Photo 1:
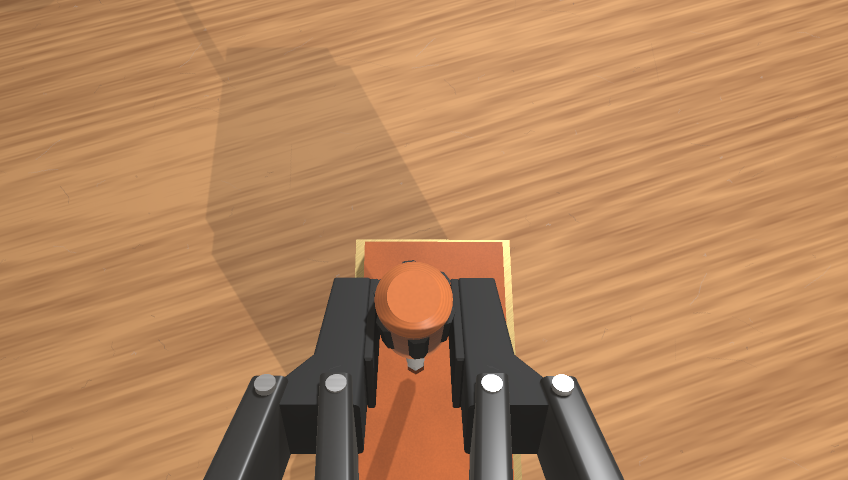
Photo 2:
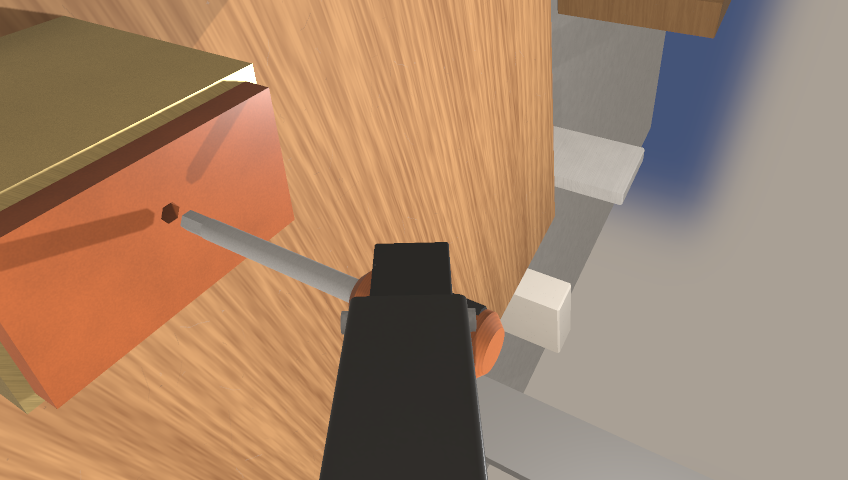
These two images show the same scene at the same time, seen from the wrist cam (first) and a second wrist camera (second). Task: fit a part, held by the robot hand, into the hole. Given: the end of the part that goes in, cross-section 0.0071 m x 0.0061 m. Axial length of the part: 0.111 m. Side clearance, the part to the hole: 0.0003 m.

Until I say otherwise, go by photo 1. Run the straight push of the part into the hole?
Yes. It's lined up and straight, so guide it straight in.
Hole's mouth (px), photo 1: [415, 365]
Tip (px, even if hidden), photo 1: [415, 361]
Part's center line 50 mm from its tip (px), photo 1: [414, 340]
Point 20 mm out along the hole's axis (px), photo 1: [416, 358]
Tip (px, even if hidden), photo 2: [188, 219]
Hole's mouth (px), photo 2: [170, 212]
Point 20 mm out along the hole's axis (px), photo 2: [212, 231]
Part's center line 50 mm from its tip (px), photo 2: [305, 270]
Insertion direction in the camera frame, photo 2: [-0.85, -0.31, 0.43]
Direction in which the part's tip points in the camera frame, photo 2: [-0.85, -0.30, 0.44]
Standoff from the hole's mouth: 8 mm
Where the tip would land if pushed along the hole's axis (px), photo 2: [170, 212]
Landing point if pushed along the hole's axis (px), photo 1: [415, 364]
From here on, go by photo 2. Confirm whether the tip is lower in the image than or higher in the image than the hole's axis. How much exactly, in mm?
0 mm
